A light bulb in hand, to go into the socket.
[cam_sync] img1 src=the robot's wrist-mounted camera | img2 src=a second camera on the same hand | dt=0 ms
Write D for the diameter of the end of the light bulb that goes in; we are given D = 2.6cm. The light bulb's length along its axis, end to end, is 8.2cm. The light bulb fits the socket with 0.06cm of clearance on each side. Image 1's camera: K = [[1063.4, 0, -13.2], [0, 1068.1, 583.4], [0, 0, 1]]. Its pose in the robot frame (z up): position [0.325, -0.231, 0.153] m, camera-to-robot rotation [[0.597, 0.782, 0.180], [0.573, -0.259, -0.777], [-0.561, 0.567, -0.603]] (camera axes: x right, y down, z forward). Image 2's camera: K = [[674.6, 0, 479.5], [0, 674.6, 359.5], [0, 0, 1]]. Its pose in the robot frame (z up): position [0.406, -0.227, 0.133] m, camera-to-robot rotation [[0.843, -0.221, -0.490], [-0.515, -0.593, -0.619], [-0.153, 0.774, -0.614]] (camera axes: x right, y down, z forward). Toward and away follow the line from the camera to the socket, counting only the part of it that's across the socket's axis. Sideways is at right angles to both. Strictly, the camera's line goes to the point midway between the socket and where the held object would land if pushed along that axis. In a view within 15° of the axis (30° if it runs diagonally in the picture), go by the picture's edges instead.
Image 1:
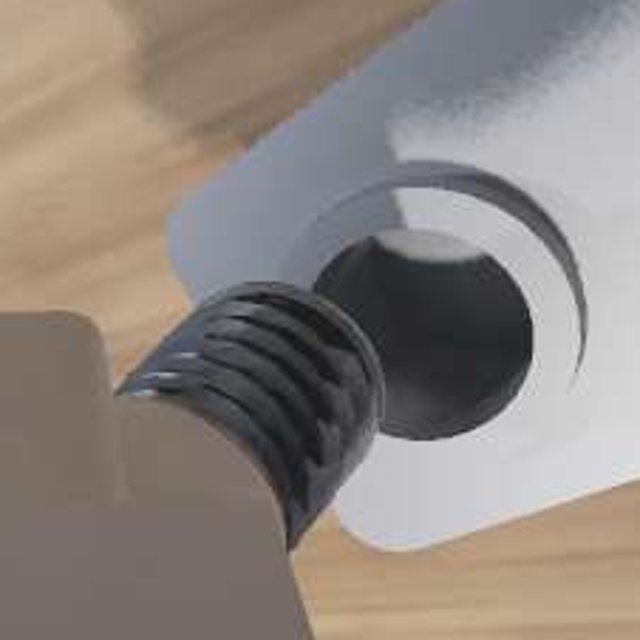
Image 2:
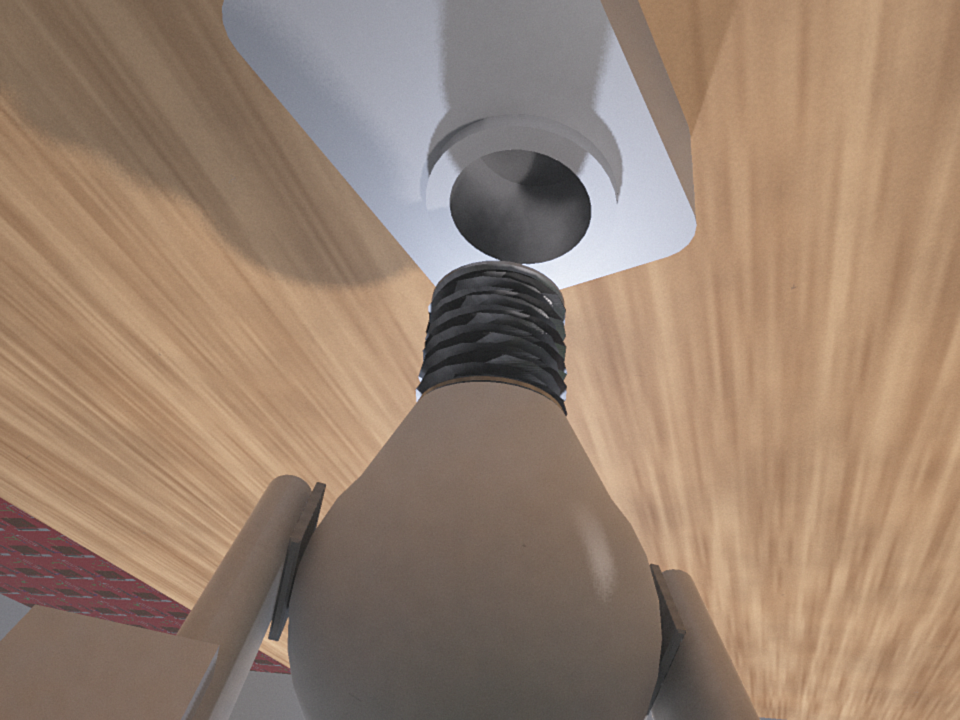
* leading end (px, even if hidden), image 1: (282, 378)
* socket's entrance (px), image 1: (410, 340)
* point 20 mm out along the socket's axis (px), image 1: (351, 419)
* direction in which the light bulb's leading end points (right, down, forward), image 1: [0.59, -0.62, 0.52]
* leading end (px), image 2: (498, 303)
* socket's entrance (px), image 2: (519, 211)
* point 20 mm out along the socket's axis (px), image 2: (506, 285)
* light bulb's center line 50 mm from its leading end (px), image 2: (478, 567)
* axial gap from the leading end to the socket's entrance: 1.53 cm
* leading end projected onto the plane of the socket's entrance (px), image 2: (508, 249)
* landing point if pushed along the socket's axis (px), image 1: (330, 322)

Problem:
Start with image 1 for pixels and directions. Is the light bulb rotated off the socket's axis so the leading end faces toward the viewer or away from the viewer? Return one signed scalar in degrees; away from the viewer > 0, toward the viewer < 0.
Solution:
-6

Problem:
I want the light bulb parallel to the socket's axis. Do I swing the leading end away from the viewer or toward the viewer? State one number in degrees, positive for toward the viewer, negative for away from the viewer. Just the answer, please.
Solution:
-6

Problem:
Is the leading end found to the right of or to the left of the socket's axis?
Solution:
left

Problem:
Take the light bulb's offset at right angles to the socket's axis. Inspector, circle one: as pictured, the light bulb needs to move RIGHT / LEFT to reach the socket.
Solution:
Right

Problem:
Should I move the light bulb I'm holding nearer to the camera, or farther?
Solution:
I should move it nearer.

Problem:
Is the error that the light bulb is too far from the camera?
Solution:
Yes
